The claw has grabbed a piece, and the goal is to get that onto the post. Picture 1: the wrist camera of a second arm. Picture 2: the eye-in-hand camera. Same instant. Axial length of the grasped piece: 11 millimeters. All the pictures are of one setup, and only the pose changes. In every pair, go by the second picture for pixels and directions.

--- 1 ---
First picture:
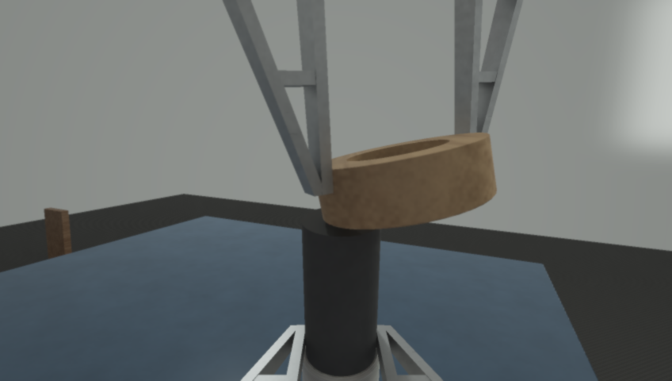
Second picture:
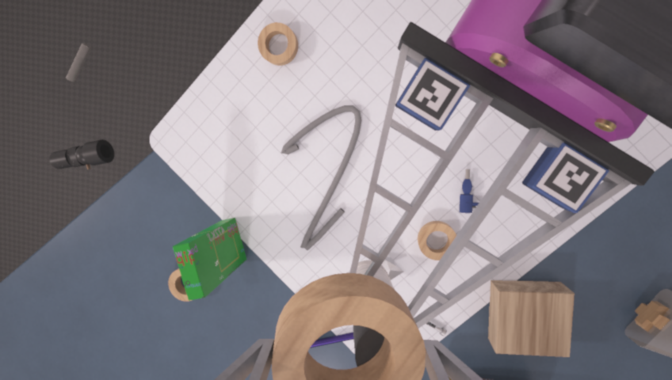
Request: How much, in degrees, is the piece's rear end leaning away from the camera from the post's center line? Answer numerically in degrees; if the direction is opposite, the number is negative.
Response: 13
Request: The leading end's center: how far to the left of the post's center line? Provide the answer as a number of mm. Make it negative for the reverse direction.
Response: 10.5
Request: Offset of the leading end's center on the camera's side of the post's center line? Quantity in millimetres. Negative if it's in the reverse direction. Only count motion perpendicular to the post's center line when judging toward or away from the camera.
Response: 9.3
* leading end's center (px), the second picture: (345, 334)
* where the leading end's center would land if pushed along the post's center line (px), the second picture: (344, 328)
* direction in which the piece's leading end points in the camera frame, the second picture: [-0.08, -0.25, 0.96]

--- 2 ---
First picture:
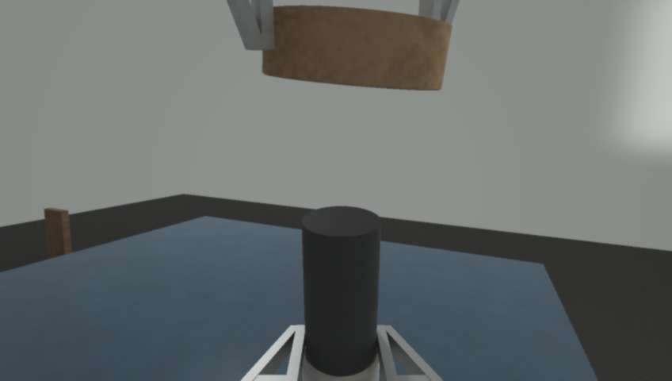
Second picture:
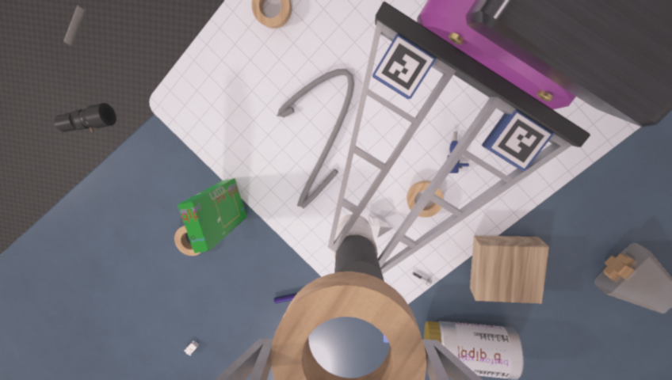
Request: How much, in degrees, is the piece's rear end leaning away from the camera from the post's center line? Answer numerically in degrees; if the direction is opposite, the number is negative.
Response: -4
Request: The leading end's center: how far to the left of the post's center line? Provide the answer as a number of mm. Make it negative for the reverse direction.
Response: 4.2
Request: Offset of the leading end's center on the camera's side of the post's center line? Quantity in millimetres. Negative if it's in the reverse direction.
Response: -2.2
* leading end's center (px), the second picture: (349, 338)
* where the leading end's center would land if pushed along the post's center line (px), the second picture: (347, 292)
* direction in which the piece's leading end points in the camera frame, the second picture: [0.07, -0.07, 1.00]
